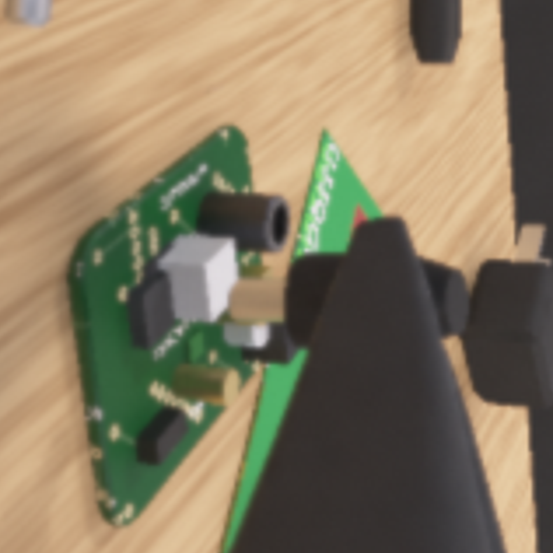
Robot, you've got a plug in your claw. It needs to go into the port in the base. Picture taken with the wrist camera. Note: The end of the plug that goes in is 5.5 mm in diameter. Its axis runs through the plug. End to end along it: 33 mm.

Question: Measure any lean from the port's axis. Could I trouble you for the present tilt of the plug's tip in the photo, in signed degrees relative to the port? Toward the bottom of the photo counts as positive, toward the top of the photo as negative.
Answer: +4°

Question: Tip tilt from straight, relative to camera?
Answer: 4° away from the camera.

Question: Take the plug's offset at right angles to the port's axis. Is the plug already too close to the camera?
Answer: Yes

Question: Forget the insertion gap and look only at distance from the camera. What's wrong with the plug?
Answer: Too close to the camera.

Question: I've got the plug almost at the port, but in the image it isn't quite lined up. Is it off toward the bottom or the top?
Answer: bottom

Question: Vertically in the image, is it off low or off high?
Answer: Low
